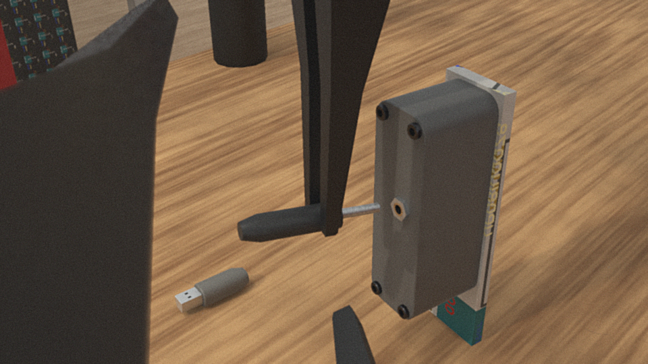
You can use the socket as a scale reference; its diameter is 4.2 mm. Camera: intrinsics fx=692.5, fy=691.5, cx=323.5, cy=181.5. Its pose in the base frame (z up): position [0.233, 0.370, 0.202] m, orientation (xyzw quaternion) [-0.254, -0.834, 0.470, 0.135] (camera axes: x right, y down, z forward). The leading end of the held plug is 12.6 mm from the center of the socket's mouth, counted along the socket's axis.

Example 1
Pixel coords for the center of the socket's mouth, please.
(398, 209)

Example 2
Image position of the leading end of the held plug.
(379, 207)

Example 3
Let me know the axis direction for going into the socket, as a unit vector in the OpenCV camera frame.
[0.83, -0.30, 0.46]

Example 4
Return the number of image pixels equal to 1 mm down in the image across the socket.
2.4

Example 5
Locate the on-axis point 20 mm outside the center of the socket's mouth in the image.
(358, 225)

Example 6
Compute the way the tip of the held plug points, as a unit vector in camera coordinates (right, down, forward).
[0.92, -0.14, 0.36]

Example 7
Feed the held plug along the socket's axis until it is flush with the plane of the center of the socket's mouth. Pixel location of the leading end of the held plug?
(404, 197)

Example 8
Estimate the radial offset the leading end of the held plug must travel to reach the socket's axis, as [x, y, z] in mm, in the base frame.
[0.0, -3.2, -7.7]

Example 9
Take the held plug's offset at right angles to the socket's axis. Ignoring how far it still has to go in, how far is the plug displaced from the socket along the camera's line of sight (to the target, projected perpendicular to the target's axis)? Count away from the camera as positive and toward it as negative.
-7 mm

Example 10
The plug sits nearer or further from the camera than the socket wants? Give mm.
Nearer, 7 mm.

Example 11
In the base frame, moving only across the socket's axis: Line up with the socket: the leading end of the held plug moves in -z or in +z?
-z

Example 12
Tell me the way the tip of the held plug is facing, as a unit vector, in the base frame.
[-0.98, 0.19, -0.08]

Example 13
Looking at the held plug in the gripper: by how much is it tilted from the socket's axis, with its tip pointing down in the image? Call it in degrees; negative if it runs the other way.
+11

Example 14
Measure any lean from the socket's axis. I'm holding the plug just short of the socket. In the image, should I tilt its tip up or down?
Up

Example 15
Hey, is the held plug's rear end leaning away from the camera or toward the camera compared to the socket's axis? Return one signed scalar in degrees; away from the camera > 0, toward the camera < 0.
+5

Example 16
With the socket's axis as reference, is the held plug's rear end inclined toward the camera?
No

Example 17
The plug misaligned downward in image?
No

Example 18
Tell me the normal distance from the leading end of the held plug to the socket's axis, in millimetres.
8
